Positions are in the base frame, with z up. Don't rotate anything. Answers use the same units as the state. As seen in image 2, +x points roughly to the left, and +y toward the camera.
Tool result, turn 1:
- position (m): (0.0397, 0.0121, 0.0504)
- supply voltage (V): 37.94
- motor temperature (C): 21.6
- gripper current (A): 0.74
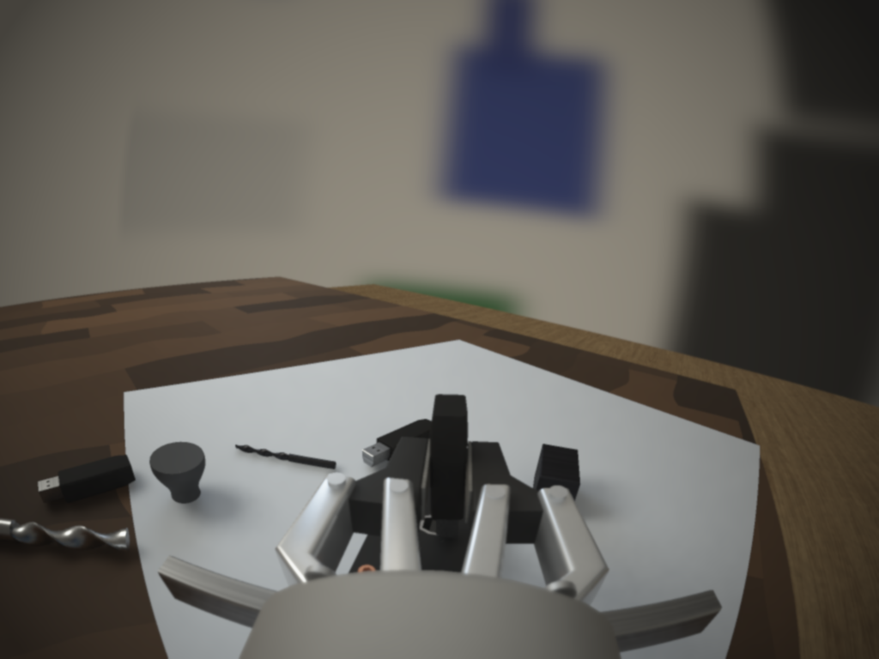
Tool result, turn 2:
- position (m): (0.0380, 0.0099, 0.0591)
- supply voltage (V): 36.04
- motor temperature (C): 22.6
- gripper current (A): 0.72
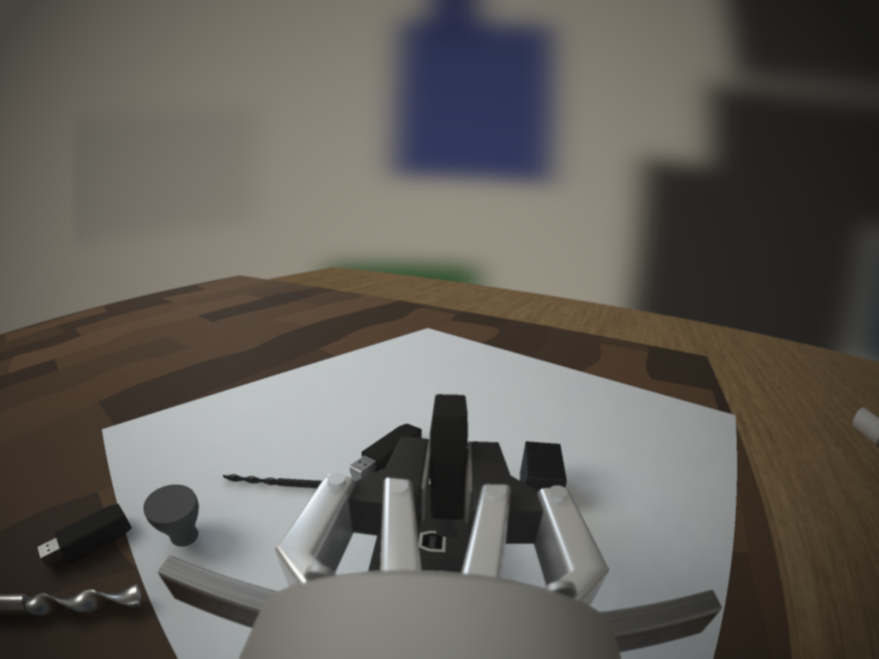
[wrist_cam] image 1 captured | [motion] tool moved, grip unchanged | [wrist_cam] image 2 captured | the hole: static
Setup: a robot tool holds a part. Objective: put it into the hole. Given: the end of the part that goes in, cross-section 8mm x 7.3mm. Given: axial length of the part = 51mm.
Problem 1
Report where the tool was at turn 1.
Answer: (0.0397, 0.0121, 0.0504)
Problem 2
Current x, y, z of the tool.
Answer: (0.0380, 0.0099, 0.0591)
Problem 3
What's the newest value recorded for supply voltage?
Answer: 36.04 V
